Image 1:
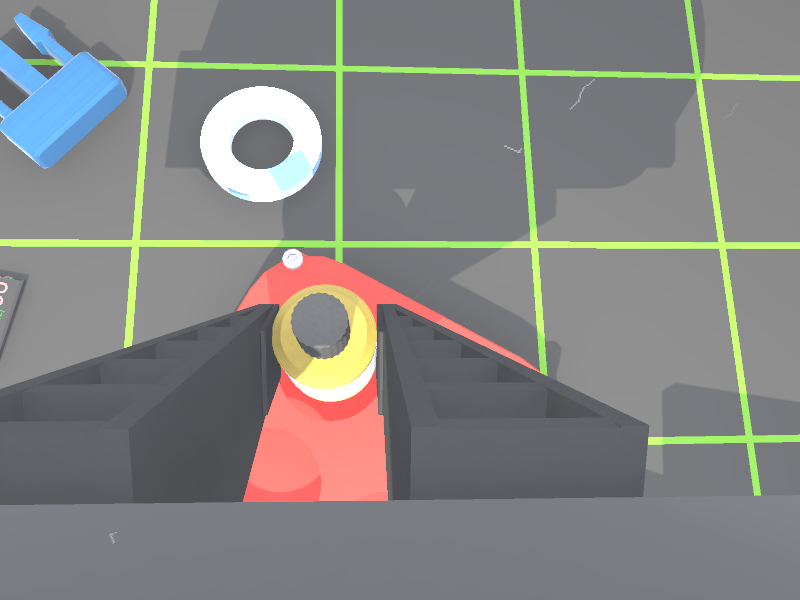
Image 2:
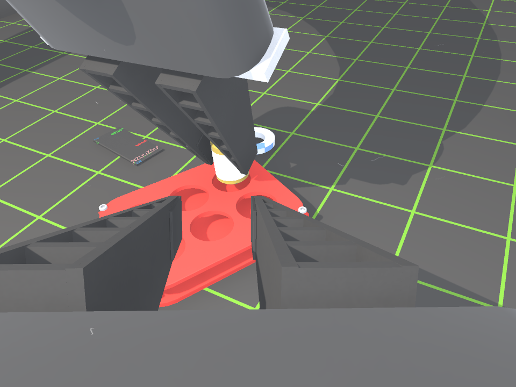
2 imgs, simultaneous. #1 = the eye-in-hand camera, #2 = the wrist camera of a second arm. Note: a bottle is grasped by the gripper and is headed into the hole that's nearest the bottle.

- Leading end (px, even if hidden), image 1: (332, 357)
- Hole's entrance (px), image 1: (331, 367)
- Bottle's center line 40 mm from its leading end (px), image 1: (320, 322)
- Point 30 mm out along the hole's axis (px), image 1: (328, 342)
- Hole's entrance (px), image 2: (231, 179)
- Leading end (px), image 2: (233, 176)
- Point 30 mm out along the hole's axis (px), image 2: (227, 140)
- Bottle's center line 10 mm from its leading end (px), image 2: (231, 163)
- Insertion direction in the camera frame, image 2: [0.05, 0.77, 0.64]
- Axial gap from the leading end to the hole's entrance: 1.3 mm
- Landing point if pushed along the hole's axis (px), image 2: (233, 177)
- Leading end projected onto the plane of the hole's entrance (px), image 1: (332, 359)
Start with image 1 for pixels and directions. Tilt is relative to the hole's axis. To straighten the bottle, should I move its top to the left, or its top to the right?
Top to the right
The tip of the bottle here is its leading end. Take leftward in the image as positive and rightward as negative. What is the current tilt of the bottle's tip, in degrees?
-2.1°
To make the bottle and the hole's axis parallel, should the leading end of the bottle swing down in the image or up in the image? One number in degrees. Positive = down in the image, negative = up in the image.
+1.0
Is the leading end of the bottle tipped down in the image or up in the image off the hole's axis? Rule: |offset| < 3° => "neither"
neither
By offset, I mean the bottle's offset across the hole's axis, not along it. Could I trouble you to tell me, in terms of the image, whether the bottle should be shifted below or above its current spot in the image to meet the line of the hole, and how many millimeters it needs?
Below, 2.1 mm
